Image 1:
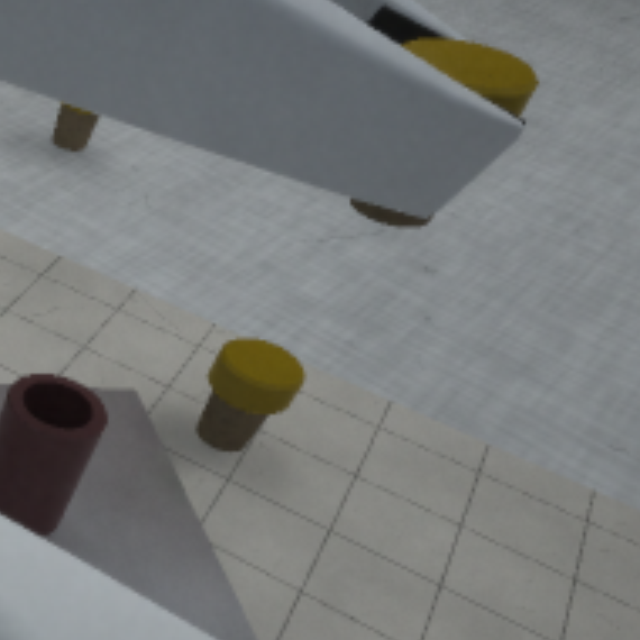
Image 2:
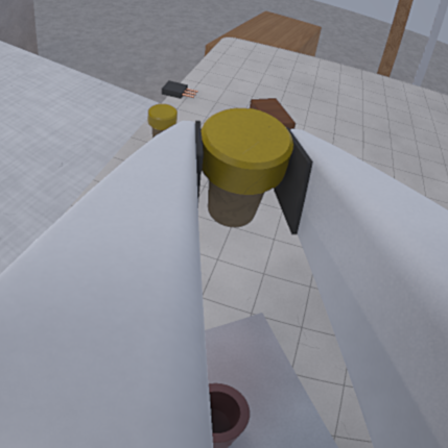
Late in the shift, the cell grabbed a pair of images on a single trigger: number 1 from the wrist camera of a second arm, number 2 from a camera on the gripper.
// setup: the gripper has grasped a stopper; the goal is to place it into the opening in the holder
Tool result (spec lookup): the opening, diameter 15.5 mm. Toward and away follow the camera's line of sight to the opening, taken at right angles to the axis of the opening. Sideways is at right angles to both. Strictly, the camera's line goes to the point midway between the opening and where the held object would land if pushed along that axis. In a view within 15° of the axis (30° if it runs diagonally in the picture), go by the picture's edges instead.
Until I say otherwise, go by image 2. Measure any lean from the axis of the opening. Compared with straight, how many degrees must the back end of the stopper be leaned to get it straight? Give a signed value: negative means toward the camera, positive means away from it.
+4°
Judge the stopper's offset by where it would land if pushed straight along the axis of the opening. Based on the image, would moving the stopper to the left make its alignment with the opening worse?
Yes
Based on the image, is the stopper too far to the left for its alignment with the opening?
Yes
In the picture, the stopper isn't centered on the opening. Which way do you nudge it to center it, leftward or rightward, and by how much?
Rightward, 11.6 mm
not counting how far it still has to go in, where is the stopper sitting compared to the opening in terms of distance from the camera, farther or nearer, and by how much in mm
farther, 37.1 mm
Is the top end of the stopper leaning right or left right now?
Right
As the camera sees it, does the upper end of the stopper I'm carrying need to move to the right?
No
